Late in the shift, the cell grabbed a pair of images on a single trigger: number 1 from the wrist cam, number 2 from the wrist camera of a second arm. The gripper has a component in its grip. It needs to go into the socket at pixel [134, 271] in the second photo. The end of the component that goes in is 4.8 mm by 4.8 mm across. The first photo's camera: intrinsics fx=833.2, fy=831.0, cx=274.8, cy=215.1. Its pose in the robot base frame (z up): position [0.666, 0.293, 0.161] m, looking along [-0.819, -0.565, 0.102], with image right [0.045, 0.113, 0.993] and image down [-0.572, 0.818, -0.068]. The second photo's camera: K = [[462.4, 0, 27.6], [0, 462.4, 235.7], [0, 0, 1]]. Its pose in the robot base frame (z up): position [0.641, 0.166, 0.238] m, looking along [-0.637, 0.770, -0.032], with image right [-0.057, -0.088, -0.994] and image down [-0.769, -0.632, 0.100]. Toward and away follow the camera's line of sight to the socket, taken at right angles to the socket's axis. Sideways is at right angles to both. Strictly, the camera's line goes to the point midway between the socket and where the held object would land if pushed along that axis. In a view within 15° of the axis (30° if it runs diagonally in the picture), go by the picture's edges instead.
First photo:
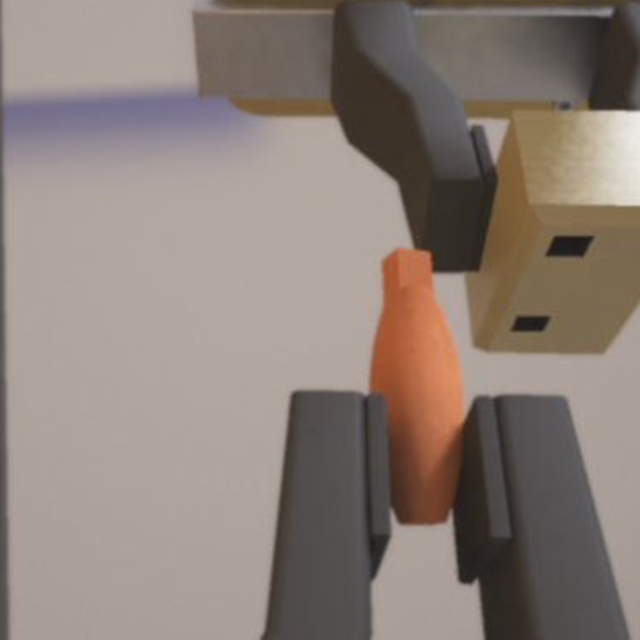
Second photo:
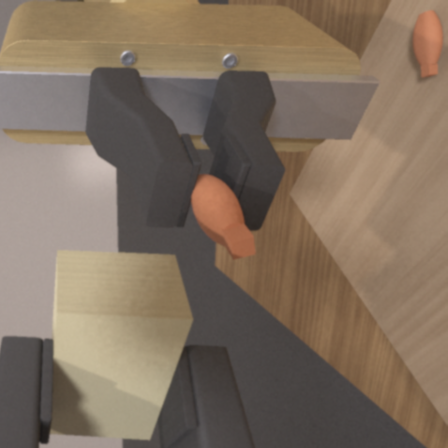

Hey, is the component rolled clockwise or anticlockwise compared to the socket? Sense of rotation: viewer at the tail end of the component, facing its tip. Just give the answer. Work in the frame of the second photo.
Clockwise
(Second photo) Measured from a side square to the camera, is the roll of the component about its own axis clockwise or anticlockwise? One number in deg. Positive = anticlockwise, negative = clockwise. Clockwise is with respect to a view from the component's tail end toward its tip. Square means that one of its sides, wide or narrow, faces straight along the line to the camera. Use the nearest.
+20.4
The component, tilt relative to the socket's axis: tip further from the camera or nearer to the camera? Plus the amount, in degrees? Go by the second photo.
8.6° nearer
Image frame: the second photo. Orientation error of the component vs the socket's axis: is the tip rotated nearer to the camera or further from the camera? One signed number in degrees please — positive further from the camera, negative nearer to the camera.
-8.6
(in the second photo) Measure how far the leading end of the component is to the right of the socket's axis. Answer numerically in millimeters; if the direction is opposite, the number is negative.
+22.9
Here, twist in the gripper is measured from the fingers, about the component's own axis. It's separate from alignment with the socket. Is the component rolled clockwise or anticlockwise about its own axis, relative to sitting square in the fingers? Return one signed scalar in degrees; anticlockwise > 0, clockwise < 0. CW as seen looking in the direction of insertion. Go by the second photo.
-20.3
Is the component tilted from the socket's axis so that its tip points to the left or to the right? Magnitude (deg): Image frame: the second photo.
5.1° right
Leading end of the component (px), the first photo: (405, 255)
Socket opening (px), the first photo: (569, 246)
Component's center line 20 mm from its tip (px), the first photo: (415, 406)
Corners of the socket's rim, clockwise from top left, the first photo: (554, 235), (594, 236), (583, 257), (544, 256)
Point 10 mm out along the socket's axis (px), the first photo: (582, 309)
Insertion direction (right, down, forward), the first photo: [0.03, -0.82, 0.57]
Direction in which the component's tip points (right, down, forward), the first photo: [0.01, -0.91, 0.42]
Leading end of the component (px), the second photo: (243, 248)
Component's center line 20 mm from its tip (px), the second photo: (214, 207)
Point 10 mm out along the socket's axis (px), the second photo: (128, 241)
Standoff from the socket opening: 4.5 mm
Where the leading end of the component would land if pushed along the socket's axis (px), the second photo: (250, 262)
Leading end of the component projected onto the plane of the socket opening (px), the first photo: (403, 227)
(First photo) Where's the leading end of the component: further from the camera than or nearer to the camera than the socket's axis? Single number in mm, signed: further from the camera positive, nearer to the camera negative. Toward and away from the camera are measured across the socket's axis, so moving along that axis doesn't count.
-9.9
